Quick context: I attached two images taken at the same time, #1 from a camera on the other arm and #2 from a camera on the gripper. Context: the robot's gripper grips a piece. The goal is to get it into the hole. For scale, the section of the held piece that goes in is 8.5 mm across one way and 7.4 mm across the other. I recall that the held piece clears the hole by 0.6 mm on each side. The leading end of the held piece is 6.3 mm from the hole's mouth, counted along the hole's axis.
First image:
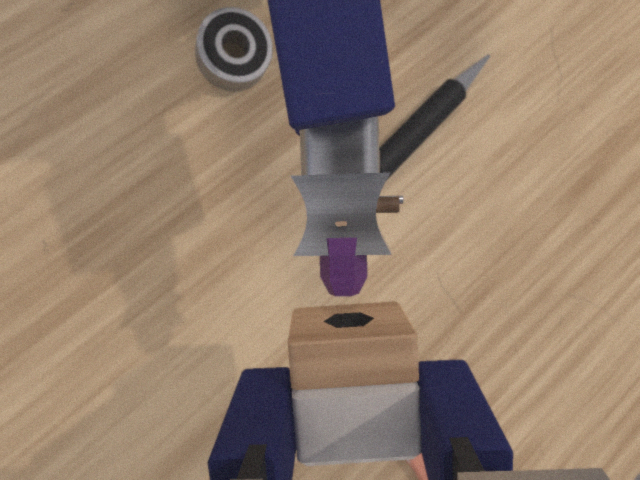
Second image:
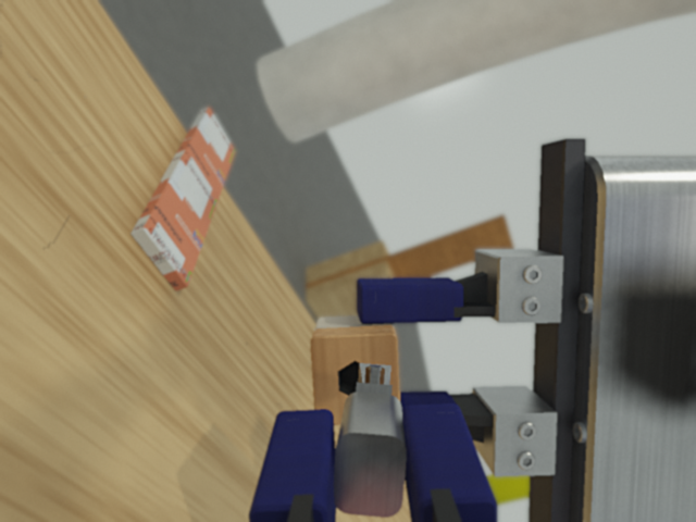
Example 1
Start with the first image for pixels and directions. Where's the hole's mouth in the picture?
[348, 319]
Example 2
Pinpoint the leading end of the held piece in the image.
[344, 293]
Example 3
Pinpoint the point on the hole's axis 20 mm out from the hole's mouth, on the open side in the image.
[342, 215]
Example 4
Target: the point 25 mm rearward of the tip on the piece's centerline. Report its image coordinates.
[340, 153]
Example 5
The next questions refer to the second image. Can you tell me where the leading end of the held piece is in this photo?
[373, 391]
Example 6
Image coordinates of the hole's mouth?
[355, 380]
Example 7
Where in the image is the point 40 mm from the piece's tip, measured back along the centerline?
[369, 471]
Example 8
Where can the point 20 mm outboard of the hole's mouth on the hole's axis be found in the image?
[355, 412]
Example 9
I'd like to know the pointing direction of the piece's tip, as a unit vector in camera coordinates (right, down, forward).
[0.06, -0.08, 0.99]
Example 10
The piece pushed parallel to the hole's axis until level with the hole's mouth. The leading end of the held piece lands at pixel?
[372, 382]
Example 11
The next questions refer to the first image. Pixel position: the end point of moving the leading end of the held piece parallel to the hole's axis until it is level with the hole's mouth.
[346, 326]
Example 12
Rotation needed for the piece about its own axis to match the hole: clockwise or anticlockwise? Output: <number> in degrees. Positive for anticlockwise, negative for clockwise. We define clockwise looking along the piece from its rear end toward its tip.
+6
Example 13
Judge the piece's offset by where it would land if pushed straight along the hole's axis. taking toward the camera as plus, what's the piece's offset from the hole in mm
+4 mm
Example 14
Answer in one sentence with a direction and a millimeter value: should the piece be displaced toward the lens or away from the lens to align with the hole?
It should be displaced 4 mm away from the lens.
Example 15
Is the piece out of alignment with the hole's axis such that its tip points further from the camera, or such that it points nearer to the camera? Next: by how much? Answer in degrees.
nearer, 3°
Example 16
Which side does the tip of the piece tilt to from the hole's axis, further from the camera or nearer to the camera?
nearer
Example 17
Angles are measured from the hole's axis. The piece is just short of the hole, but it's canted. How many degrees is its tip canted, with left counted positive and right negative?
+2°
